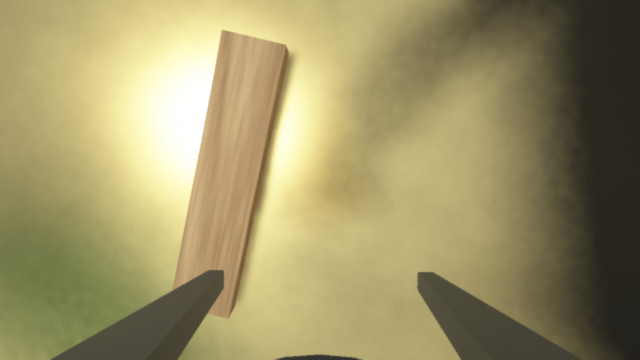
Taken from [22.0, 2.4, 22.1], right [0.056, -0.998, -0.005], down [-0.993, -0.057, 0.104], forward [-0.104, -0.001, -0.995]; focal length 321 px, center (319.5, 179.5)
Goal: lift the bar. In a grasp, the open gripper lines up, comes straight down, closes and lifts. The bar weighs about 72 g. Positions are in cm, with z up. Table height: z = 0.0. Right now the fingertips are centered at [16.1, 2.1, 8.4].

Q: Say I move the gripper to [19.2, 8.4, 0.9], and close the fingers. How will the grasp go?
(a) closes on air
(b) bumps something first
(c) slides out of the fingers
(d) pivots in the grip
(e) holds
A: e

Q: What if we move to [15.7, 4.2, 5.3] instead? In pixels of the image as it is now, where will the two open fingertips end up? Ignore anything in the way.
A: [201, 259] and [360, 261]

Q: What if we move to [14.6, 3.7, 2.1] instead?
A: [228, 259] and [361, 261]

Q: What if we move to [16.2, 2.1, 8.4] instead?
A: [224, 276] and [417, 277]

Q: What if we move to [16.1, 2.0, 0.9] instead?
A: [258, 233] and [385, 234]

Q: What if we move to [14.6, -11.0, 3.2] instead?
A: [463, 279] and [604, 280]

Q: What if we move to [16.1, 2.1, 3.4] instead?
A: [249, 244] and [392, 245]

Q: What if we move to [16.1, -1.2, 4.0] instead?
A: [304, 250] and [452, 252]
